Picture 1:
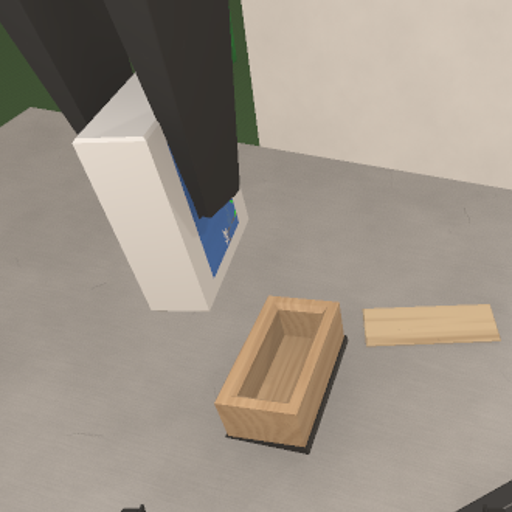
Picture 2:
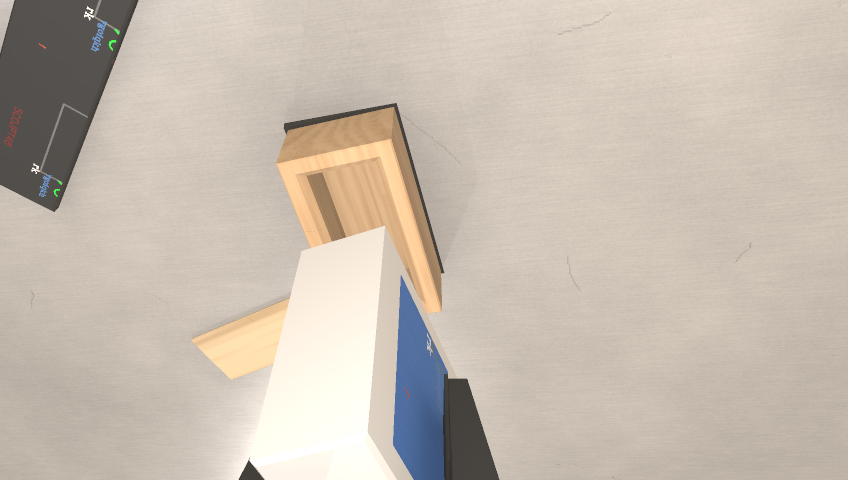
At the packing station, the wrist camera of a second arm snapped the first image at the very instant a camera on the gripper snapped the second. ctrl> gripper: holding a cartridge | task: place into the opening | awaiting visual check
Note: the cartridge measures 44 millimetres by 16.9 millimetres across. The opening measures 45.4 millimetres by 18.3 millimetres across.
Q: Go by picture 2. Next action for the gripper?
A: Twist the cartridge 6° clockwise, as seen from its rear end. Shift the cartridge 7 mm left and 15 mm farther from the camera. Then push it straight in.
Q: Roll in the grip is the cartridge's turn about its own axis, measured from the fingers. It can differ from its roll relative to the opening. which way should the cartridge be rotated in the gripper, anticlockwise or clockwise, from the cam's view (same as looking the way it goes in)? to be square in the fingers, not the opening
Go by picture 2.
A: clockwise
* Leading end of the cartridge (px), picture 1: x=204, y=263
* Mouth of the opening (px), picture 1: x=280, y=348
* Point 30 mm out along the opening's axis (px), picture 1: x=263, y=284
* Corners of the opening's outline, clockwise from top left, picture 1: x=277, y=305, x=321, y=309, x=285, y=398, x=235, y=391
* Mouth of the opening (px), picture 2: x=365, y=243
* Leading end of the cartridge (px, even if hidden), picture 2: x=386, y=319
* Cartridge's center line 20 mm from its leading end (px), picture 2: x=381, y=394
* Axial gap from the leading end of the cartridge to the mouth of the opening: 46 mm
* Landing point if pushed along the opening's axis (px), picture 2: x=394, y=200
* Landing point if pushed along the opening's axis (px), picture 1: x=241, y=367
